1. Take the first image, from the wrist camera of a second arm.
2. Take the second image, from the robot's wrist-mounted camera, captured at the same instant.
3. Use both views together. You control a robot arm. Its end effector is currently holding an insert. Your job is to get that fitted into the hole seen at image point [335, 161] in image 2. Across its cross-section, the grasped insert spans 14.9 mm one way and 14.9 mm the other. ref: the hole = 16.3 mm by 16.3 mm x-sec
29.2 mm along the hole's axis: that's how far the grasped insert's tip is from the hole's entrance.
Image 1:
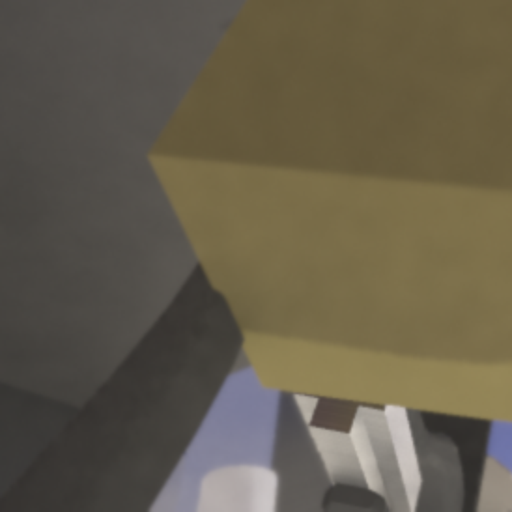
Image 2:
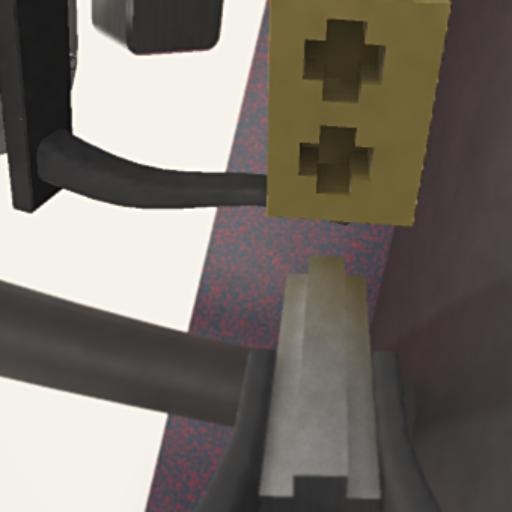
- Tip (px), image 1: (345, 381)
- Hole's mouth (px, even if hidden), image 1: (416, 288)
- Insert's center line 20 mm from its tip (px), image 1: (362, 433)
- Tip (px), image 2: (325, 288)
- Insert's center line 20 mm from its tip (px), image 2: (323, 358)
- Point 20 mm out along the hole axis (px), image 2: (335, 203)
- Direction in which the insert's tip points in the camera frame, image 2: [0.01, -0.56, 0.83]
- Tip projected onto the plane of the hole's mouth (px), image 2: (328, 216)
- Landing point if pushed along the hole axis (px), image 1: (312, 280)
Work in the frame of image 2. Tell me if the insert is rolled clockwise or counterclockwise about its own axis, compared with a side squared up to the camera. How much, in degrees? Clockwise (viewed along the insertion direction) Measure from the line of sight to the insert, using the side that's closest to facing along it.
0°
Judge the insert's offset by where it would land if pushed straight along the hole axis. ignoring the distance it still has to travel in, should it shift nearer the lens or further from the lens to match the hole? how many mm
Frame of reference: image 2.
nearer the lens, 13.9 mm
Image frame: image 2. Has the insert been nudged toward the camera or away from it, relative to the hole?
Away from it
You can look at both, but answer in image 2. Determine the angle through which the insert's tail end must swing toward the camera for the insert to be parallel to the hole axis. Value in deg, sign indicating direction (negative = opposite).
0
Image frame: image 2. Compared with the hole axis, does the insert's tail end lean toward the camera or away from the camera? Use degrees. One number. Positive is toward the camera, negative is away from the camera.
0
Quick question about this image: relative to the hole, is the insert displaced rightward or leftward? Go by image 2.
It's displaced leftward.
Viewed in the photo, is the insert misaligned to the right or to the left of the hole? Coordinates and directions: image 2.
Left
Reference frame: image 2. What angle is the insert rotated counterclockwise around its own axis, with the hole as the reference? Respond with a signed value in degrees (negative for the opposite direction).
3
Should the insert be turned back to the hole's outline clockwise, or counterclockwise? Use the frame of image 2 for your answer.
clockwise
